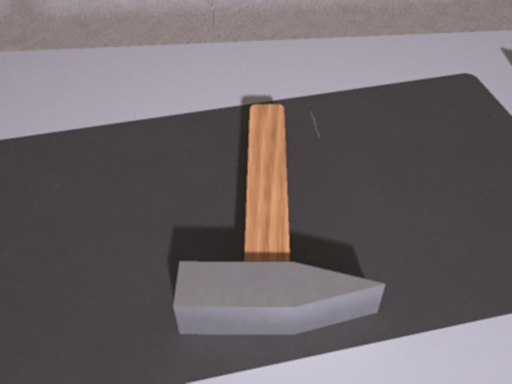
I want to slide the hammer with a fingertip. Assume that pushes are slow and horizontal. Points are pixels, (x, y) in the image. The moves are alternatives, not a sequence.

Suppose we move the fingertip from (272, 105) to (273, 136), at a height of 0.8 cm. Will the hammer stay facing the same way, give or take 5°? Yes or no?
Yes

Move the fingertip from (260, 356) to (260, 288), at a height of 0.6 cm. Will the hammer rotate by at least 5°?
No

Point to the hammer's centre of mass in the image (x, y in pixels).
(260, 286)

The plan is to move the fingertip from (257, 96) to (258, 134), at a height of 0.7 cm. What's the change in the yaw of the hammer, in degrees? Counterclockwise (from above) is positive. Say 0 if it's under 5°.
0

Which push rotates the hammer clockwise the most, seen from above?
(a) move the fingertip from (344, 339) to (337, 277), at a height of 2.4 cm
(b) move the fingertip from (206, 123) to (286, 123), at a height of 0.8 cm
(b)
